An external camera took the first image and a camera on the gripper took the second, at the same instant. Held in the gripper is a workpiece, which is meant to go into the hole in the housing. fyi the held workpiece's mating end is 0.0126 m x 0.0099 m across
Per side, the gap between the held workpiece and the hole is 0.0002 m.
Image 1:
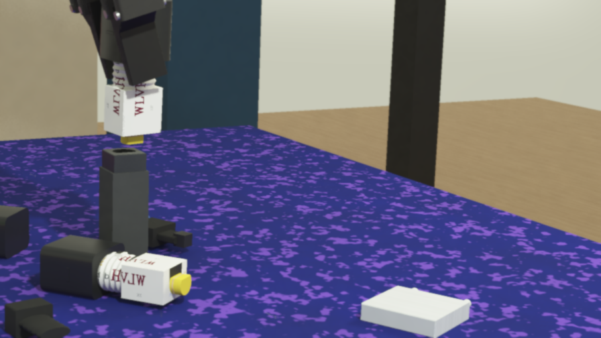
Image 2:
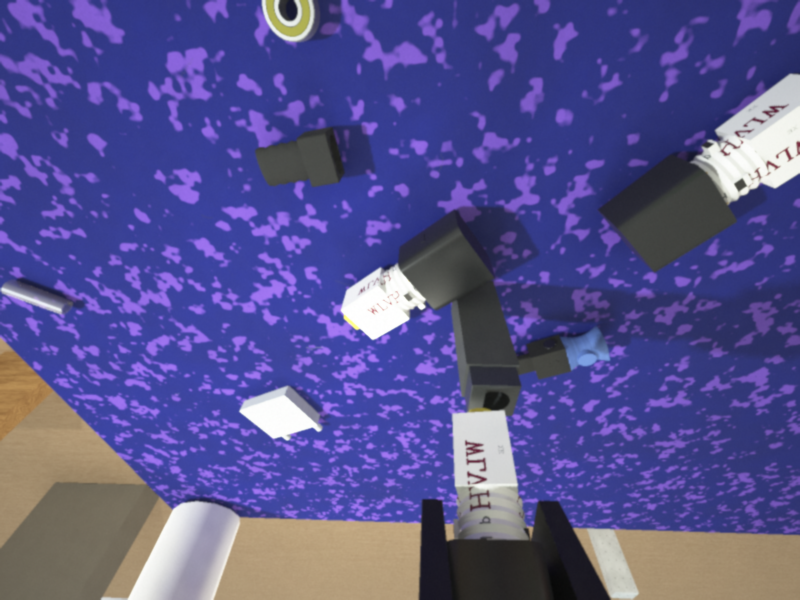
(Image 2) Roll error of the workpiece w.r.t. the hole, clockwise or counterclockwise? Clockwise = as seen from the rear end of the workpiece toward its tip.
counterclockwise
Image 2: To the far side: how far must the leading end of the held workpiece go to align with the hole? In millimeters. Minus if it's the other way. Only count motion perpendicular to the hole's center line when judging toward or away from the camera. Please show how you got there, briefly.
Image 2: tip at (479, 417), hole at (493, 401)
Image 1: tip at (131, 142), hole at (124, 151)
Let g be the gap along the axis, d the offset away from image 2's camera, and s the offset to the right in image 2
s ≈ -6.3 mm
In image 2 it looks 5.0 mm out along the axis: 0.81 g + 0.59 d + 0.02 s = 5.0
In image 1 it looks 4.2 mm across the axis (right is positive): 0.81 d - 0.58 s = 4.2
Solving: g = 5.8 mm, d = 0.7 mm
Final answer: -0.7
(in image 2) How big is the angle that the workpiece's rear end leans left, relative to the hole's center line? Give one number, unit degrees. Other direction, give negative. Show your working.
Tip at (479, 417)
50 mm back along its center line: (496, 573)
If it were straight, that would be at (505, 573)
The difference has a component of 8.5 px left
At about 3.67 px/mm, that's 8.5 / 3.67 = 2.3 mm
Its rear end leans asin(2.3 / 50) = 3° that way, so its tip points right
Final answer: 3
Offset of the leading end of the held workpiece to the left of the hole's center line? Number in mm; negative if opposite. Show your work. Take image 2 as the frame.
Tip at (479, 417), hole at (493, 401)
Gap along the axis ≈ 5.9 mm
Pushed straight in, it lands at (477, 404)
Its miss has a component of 16.0 px left
Scale that way ≈ 2.51 px/mm
Offset = 16.0 / 2.51 = 6.4 mm
Final answer: 6.4
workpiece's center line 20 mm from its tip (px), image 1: (133, 107)
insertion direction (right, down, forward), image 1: [-0.04, 0.98, 0.20]
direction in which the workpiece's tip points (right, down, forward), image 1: [-0.07, 0.97, 0.24]
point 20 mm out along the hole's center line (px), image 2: (503, 448)
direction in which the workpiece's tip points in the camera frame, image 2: [0.09, -0.60, 0.79]
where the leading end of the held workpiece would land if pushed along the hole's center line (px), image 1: (131, 152)
